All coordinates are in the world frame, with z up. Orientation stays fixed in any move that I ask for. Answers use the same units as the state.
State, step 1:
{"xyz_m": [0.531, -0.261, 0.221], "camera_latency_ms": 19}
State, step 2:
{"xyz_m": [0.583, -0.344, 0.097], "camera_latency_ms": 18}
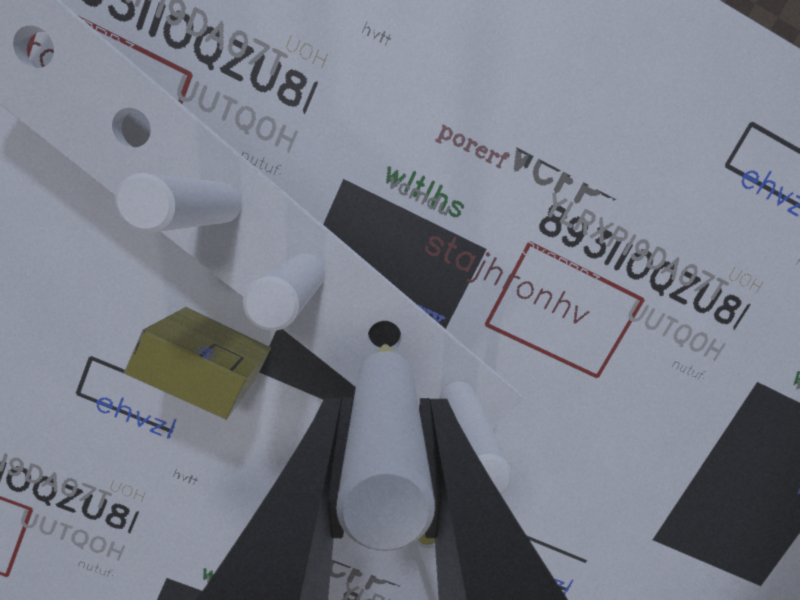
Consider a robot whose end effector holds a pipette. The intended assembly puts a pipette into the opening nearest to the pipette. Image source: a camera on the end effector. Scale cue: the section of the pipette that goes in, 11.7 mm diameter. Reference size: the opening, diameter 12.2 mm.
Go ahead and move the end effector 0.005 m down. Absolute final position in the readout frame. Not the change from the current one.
[0.583, -0.344, 0.092]
